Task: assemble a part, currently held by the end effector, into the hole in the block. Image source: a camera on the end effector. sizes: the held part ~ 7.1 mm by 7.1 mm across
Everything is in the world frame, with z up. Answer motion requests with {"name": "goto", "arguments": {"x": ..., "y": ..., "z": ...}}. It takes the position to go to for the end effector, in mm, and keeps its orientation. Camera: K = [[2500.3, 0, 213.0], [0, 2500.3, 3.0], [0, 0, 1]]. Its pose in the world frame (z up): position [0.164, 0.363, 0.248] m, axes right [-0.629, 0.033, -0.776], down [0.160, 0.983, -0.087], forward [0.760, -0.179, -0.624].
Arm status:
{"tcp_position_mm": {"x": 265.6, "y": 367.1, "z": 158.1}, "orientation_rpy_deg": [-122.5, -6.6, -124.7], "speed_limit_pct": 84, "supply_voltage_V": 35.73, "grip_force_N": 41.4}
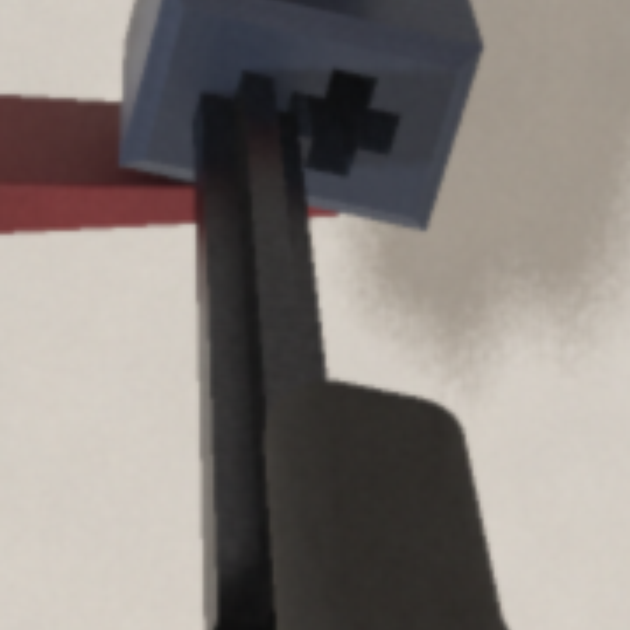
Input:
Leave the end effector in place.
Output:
{"name": "goto", "arguments": {"x": 265.6, "y": 367.1, "z": 158.1}}
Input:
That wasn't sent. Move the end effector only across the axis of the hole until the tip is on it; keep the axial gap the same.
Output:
{"name": "goto", "arguments": {"x": 261.6, "y": 367.8, "z": 152.5}}
